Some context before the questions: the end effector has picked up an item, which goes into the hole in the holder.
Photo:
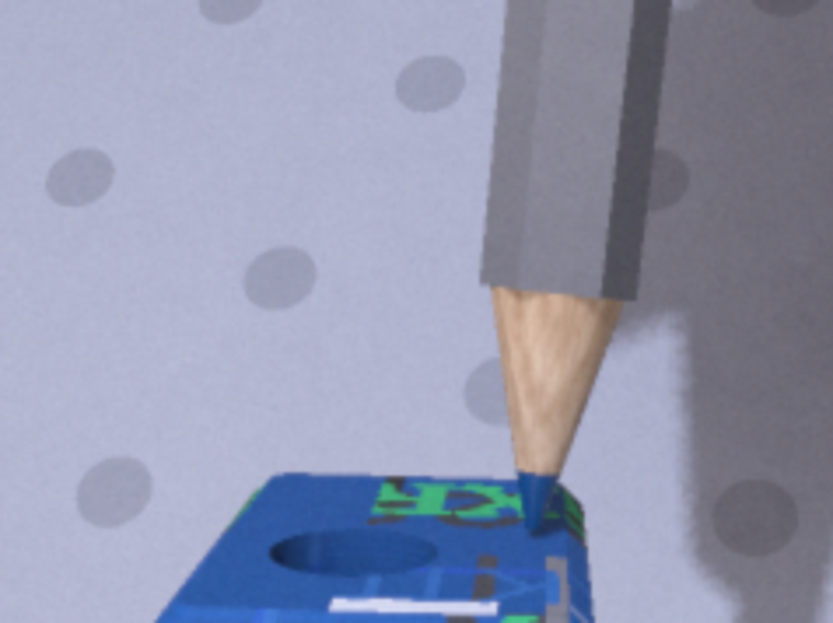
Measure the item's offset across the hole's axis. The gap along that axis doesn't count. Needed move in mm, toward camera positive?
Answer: 3.3 mm

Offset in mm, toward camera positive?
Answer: -3.3 mm

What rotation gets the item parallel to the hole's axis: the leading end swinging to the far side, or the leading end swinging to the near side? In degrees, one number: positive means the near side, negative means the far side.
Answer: -5

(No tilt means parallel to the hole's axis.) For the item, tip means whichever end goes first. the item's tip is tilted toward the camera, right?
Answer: yes

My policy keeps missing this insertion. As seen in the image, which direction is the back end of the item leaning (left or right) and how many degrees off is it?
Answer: Right, 5 degrees

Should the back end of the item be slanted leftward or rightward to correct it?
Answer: It should be slanted leftward.

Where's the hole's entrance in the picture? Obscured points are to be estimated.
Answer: [354, 551]

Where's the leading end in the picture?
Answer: [532, 527]

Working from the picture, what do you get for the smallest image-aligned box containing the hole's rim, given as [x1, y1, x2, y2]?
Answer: [268, 529, 438, 576]

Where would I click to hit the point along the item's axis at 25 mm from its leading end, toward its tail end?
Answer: [576, 115]

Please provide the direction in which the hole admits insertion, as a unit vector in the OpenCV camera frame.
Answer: [-0.03, 0.95, 0.30]

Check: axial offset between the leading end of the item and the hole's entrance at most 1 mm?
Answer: Yes

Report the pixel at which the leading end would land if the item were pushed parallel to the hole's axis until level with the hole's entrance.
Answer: [532, 538]

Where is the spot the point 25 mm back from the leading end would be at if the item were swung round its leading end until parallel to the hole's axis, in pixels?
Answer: [544, 110]
